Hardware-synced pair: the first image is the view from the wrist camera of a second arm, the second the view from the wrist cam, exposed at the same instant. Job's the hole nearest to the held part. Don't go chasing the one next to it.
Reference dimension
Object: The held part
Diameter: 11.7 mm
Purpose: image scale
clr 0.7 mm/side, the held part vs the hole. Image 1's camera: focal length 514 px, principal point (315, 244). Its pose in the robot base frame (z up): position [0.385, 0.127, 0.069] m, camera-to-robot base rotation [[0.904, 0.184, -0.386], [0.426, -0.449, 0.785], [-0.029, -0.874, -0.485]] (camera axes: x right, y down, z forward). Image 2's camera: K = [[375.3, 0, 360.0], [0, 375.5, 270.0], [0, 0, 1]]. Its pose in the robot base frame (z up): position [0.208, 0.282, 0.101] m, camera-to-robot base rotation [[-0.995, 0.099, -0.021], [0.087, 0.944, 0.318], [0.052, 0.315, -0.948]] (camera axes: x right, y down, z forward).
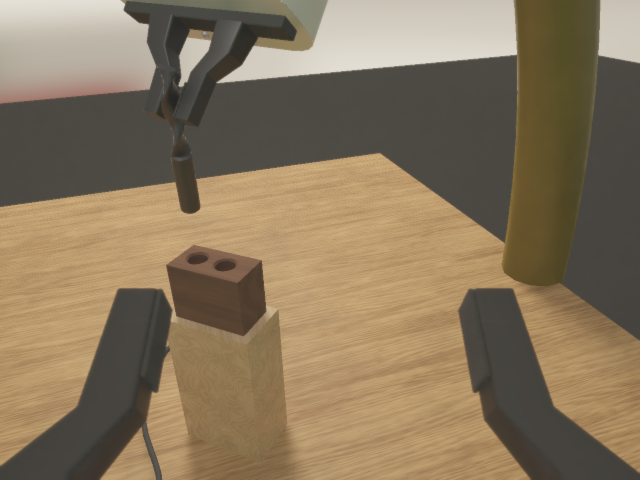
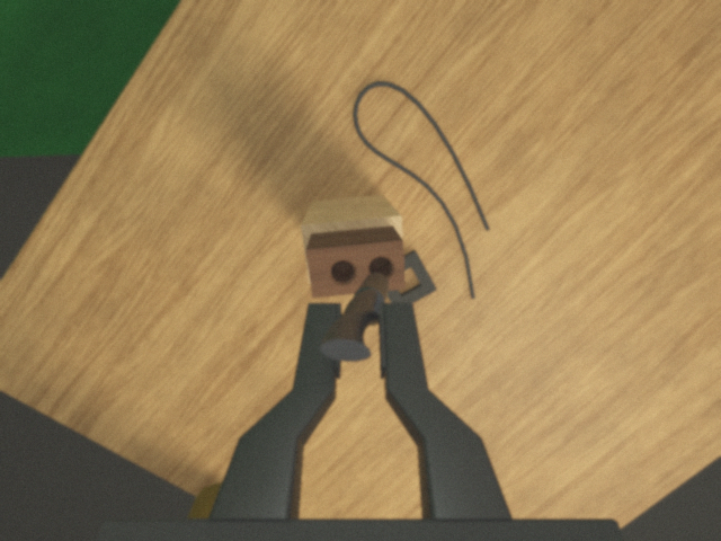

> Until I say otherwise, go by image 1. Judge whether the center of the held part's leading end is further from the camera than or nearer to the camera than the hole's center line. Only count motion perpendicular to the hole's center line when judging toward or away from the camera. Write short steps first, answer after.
Image 1: leading end at (190, 208), hole at (197, 258)
Image 2: leading end at (376, 285), hole at (380, 268)
Let g be the gap along the axis, d the offset away from image 1's camera, and s the offset to the right in image 1
s ≈ 0.8 mm
In image 1 it looks 29.3 mm out along the axis: 0.87 g + 0.49 d = 29.3
In image 2 it looks 6.5 mm out along the axis: 0.33 g + 0.84 d + 0.44 s = 6.5
Solving: g = 38.0 mm, d = -7.6 mm
Final answer: nearer

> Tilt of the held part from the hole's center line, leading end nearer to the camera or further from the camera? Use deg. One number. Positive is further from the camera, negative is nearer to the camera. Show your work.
If it were straight, the held part would be seen about 66° from end-on
It's seen about 52° from end-on
Its back end leans 66 - 52 = 14° nearer to the camera, so its leading end points further from the camera
Final answer: 14
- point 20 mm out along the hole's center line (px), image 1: (192, 230)
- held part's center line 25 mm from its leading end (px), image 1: (184, 174)
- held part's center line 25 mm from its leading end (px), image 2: (371, 296)
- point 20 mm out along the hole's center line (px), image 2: (384, 280)
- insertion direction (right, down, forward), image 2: [-0.05, -0.31, 0.95]
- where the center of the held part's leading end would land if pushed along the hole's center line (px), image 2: (370, 260)
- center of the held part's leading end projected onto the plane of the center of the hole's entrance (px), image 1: (199, 263)
